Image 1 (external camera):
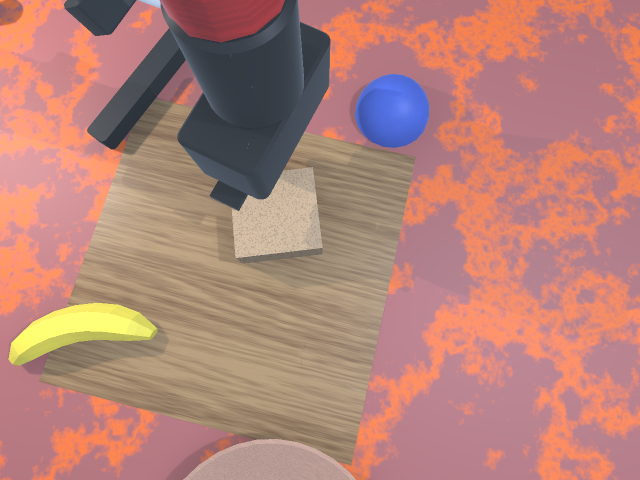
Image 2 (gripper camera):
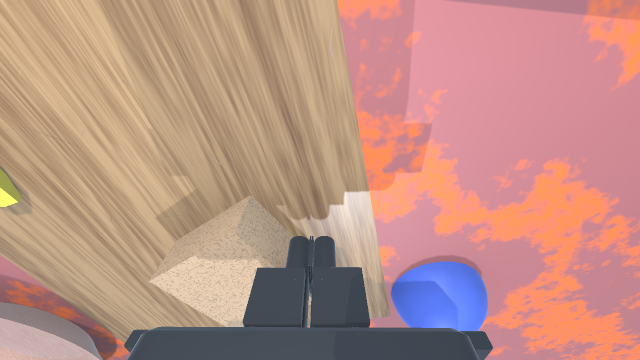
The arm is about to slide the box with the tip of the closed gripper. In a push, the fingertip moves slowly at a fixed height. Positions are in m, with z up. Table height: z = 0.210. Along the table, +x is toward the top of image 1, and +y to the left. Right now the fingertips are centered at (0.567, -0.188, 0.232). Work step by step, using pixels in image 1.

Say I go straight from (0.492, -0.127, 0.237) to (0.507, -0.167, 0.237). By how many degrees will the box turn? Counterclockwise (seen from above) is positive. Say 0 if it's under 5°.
Center of mass: (277, 216)
Path: (197, 240) to (248, 222)
The line of the push goes through the center of mass.
That leaves almost no lever to turn it.
Answer: 0
